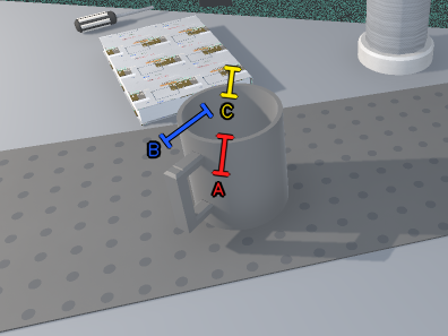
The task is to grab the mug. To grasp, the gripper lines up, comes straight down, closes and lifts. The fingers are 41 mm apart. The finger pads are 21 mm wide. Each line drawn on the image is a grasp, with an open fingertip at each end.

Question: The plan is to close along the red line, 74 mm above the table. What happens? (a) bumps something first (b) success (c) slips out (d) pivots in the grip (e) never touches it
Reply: b
